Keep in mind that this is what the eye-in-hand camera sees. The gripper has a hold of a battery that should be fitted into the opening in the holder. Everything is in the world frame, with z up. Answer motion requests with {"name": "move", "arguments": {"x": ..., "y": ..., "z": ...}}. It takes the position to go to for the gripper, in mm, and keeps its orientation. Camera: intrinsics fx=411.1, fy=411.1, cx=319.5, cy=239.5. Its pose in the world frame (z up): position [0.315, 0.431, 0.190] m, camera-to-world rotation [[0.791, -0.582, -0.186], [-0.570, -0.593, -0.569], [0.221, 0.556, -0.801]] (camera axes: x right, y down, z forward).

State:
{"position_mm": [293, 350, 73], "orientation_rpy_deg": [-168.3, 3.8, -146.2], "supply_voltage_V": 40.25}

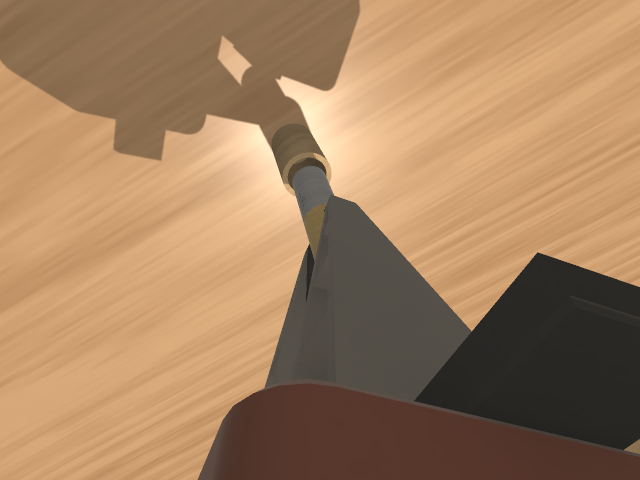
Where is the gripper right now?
[293, 350, 73]
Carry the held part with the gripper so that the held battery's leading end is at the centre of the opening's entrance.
{"name": "move", "arguments": {"x": 293, "y": 351, "z": 70}}
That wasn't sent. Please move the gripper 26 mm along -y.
{"name": "move", "arguments": {"x": 293, "y": 324, "z": 73}}
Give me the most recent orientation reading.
[-168.3, 3.8, -146.2]
